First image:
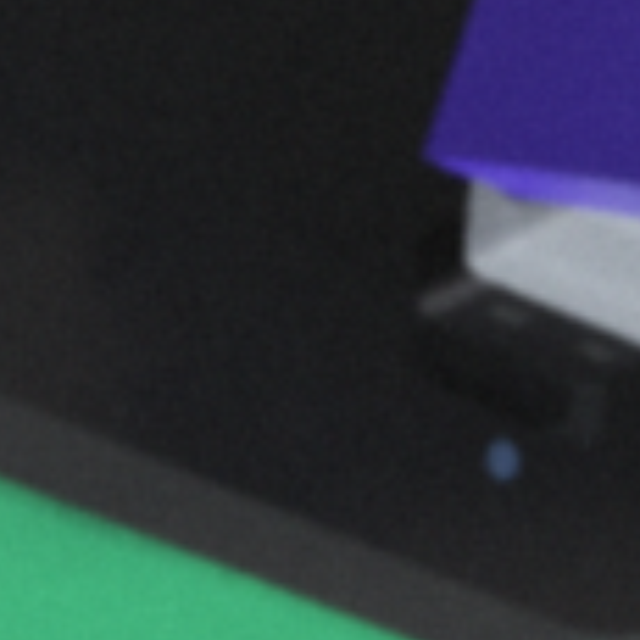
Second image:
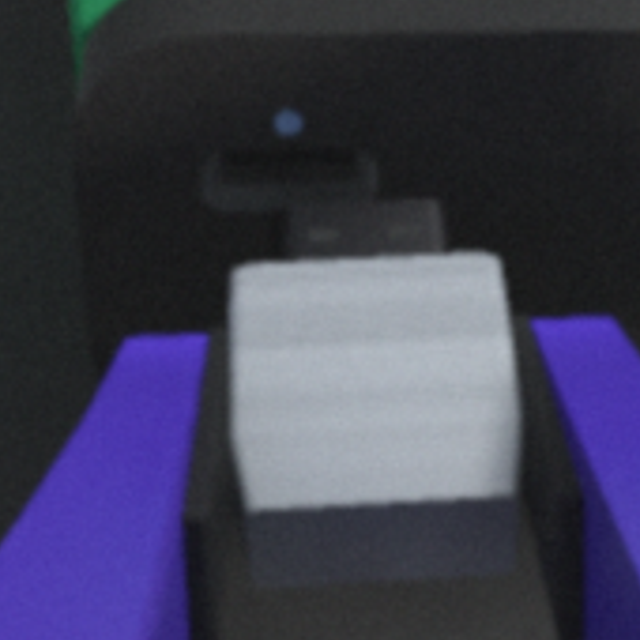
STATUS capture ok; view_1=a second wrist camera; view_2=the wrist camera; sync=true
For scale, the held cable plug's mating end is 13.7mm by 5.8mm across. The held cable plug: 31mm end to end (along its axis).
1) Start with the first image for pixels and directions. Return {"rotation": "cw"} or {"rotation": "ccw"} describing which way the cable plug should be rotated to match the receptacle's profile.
{"rotation": "cw"}

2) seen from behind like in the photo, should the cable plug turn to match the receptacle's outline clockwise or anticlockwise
clockwise

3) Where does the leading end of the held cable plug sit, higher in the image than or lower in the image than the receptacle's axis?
Higher

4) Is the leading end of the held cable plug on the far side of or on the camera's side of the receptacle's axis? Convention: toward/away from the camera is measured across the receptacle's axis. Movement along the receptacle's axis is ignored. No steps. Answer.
Camera's side

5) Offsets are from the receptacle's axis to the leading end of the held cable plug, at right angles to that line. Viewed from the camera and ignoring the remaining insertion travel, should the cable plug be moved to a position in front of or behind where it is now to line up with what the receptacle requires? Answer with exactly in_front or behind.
behind
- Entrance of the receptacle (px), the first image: [509, 369]
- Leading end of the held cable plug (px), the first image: [511, 306]
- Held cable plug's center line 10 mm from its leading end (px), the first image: [636, 247]
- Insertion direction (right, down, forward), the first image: [-0.47, 0.30, 0.83]
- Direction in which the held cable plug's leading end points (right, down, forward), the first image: [-0.47, 0.30, 0.83]
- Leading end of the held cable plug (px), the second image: [361, 229]
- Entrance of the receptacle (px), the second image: [288, 179]
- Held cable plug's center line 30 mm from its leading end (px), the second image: [382, 535]
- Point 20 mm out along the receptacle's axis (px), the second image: [292, 356]
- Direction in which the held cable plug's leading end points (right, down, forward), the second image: [-0.07, -0.58, 0.81]
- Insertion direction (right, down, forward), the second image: [-0.07, -0.58, 0.81]
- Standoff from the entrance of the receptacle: 6.9 mm
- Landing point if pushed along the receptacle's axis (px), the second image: [357, 173]
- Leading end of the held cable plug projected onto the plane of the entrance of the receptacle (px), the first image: [433, 343]
